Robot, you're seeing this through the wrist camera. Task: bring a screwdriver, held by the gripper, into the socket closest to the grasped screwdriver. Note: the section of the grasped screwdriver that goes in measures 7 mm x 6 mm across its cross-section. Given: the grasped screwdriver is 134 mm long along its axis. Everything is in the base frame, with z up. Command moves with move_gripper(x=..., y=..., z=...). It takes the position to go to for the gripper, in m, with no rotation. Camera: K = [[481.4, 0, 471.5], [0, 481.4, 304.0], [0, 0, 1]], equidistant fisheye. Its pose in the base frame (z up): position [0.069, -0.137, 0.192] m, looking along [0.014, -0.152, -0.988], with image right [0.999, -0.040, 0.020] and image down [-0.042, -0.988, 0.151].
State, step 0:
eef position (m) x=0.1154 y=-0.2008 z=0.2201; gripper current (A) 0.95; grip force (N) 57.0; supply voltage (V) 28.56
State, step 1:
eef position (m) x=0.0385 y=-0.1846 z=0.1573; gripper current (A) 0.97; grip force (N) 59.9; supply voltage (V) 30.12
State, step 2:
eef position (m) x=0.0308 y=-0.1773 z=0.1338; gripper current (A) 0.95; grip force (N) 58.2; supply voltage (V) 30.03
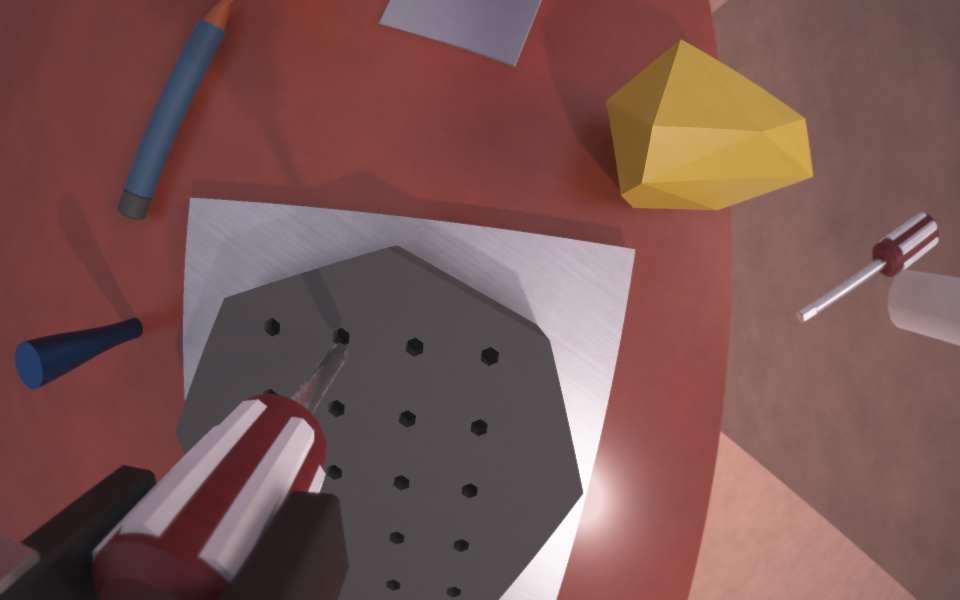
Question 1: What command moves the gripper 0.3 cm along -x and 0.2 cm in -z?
move_gripper(x=0.0278, y=-0.1773, z=0.1318)
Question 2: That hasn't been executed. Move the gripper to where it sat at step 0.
move_gripper(x=0.1154, y=-0.2008, z=0.2201)
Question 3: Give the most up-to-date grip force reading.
58.2 N
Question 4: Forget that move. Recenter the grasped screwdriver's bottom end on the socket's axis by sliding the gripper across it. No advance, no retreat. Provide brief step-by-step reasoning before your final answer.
Now at x=0.0308 y=-0.1773 z=0.1338
Move by x=-0.0022 y=0.0028 z=0.0000
x: 0.0308 - 0.0022 = 0.0286
y: -0.1773 + 0.0028 = -0.1745
z: 0.1338 + 0.0000 = 0.1338
Final answer: move_gripper(x=0.0286, y=-0.1745, z=0.1338)
